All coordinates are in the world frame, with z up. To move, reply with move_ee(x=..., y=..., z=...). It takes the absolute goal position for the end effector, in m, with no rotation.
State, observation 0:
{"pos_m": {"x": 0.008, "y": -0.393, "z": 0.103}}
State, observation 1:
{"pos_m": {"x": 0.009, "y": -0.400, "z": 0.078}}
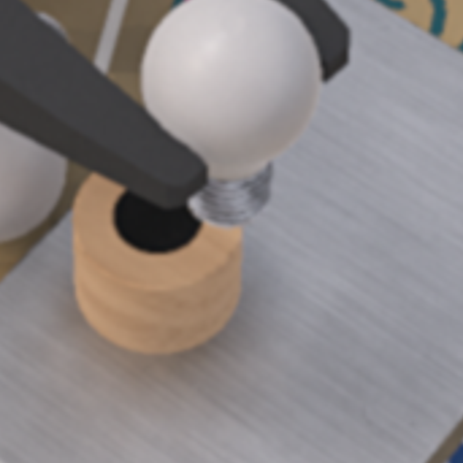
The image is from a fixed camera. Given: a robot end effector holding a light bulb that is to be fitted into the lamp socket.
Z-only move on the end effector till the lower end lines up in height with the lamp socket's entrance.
move_ee(x=0.009, y=-0.400, z=0.058)
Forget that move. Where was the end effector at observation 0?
{"x": 0.008, "y": -0.393, "z": 0.103}
